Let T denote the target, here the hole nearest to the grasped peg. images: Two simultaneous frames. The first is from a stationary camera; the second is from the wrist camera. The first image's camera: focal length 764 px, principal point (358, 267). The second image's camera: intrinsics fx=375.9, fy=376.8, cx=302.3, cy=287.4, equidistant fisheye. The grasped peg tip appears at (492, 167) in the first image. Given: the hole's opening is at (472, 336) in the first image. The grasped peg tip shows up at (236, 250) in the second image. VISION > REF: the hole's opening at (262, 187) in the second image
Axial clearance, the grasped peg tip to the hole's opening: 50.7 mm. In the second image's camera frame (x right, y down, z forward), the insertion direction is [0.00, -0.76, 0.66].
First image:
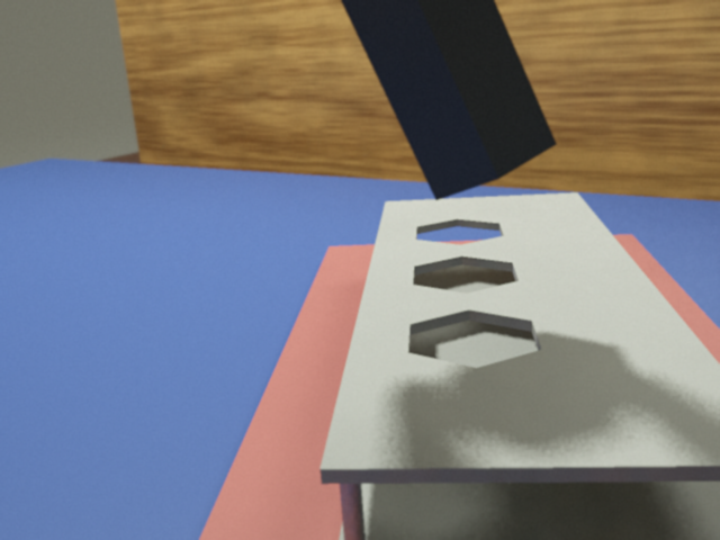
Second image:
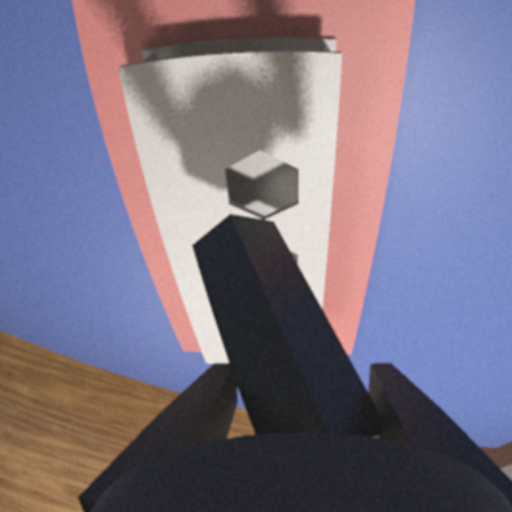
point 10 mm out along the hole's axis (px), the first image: (471, 304)
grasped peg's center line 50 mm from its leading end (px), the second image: (279, 351)
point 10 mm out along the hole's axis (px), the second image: (260, 198)
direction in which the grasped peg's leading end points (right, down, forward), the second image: [-0.39, -0.72, 0.57]
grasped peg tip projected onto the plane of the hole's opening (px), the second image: (249, 181)
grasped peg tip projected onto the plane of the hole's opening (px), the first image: (494, 340)

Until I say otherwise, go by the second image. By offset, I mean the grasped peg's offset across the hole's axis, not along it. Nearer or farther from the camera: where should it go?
farther

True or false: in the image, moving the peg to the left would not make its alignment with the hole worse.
False

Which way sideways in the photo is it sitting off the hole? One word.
left

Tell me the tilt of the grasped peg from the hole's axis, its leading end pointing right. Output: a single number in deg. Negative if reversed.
-23

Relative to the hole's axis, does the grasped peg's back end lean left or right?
right

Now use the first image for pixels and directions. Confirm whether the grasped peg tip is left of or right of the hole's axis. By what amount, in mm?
right, 6.6 mm

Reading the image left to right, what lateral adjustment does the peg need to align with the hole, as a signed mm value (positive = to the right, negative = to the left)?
-6.6 mm

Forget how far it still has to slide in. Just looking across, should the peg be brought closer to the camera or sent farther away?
farther away

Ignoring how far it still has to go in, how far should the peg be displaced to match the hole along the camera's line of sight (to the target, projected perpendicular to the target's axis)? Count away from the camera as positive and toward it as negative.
+2.9 mm
